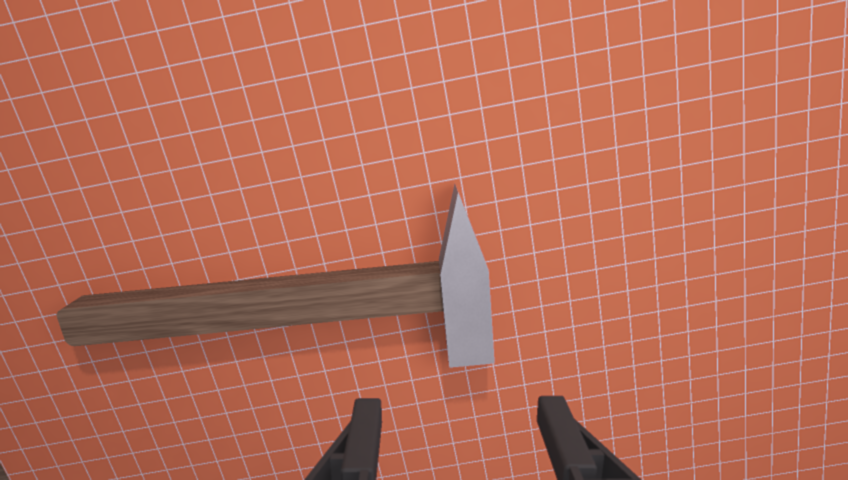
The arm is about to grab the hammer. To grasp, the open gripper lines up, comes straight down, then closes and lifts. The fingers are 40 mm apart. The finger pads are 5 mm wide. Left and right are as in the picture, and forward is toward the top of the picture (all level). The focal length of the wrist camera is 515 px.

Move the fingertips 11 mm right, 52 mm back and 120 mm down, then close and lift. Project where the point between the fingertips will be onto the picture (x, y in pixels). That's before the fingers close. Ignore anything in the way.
(460, 351)

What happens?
It's held firmly, and lifts cleanly.
